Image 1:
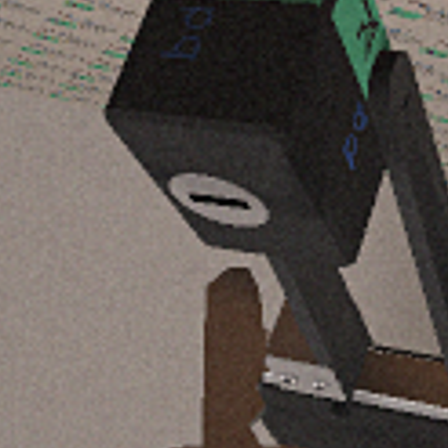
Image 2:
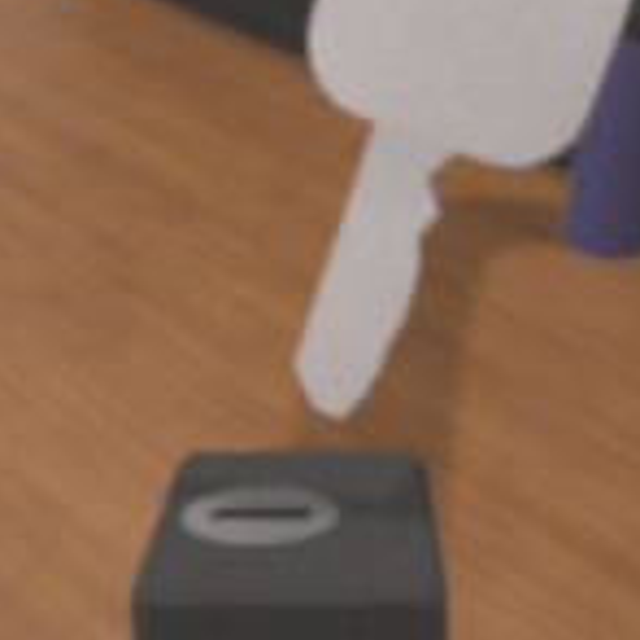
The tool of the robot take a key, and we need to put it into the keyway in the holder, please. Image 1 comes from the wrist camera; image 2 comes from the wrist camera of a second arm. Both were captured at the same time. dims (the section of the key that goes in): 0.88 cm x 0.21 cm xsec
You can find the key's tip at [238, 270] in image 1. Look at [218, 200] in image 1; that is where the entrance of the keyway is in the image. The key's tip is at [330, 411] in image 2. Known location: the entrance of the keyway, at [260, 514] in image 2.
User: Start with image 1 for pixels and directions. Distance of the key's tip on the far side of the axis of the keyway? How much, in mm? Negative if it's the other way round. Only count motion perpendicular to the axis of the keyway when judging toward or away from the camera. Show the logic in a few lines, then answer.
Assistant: Image 1: tip at [238, 270], keyway at [218, 200]
Image 2: tip at [330, 411], keyway at [260, 514]
Let g be the gap along the axis, d the offset away from image 1's camera, and s the offset to the right in image 1
s ≈ 5.9 mm
In image 1 it looks 8.0 mm out along the axis: 0.92 g + 0.39 d - 0.01 s = 8.0
In image 2 it looks 9.2 mm out along the axis: 0.94 g - 0.3 d - 0.19 s = 9.2
Solving: g = 10.0 mm, d = -3.0 mm
=> -3.0
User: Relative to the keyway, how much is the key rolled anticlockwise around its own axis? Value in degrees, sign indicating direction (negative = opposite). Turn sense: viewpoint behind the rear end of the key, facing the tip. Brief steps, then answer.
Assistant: Across its tip, its midline runs from [229, 270] to [248, 270]
Matched to the keyway, that would run from [229, 271] to [247, 268]
So it's rolled about 18° clockwise
=> -18
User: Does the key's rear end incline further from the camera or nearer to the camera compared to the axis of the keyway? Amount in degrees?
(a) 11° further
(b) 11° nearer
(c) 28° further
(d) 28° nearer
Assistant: b
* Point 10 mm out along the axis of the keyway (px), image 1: [195, 262]
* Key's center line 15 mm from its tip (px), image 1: [238, 370]
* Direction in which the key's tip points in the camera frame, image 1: [-0.01, -0.89, 0.45]
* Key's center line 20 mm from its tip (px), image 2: [402, 203]
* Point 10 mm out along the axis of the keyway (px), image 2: [257, 412]
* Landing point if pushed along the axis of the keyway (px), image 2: [331, 514]
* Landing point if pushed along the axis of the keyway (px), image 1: [261, 206]
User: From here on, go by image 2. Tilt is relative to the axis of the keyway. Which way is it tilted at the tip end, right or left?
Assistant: left
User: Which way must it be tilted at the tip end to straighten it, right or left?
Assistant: right
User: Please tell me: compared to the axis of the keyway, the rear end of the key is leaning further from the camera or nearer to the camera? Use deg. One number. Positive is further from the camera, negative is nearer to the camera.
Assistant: 0
